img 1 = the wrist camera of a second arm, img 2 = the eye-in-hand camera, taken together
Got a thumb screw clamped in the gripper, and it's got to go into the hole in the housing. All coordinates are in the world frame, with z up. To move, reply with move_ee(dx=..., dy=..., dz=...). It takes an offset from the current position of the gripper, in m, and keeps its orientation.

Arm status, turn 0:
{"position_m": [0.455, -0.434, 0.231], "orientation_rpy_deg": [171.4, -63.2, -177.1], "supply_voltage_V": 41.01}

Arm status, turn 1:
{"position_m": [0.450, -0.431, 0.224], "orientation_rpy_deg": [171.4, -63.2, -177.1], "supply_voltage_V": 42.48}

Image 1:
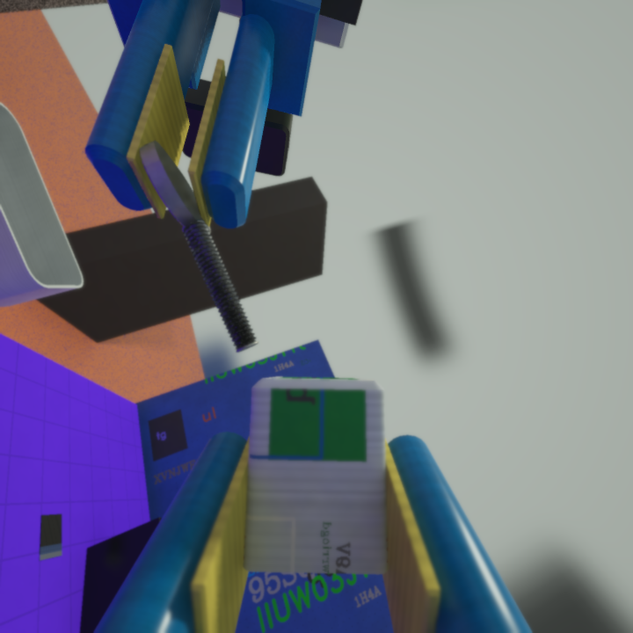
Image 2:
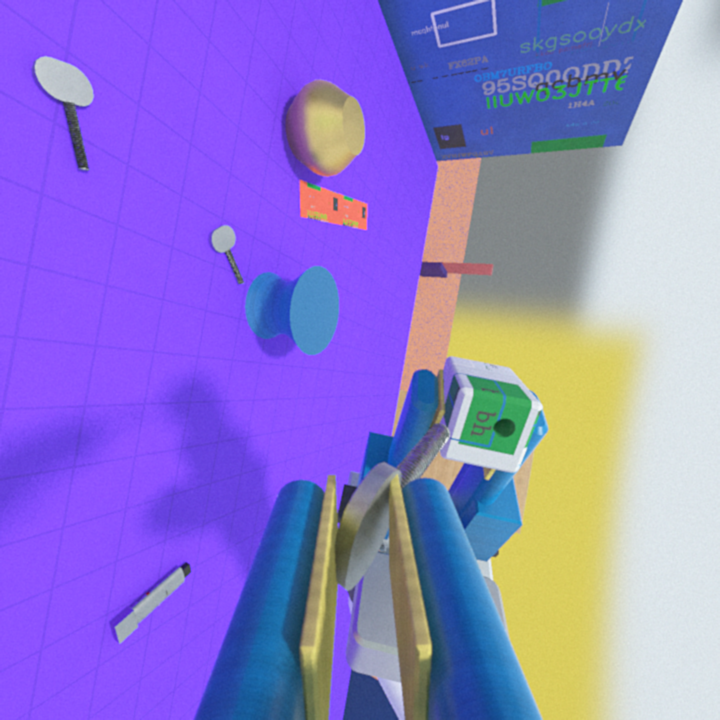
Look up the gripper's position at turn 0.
[0.455, -0.434, 0.231]
